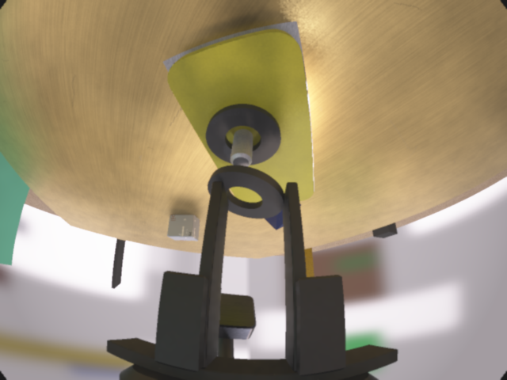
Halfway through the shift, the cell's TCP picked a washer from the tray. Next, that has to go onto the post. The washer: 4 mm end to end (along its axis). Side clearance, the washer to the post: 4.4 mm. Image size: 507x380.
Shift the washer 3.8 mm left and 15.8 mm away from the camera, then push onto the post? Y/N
No. That move goes the wrong way. Swing the washer's tail end 12° right, pivoting on its leading end. Shift the washer 3.8 mm left and 15.8 mm toward the camera. Then push it straight on.
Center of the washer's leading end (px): [246, 191]
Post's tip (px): [240, 162]
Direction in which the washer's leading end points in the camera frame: [0.24, -0.79, 0.57]
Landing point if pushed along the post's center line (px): [246, 183]
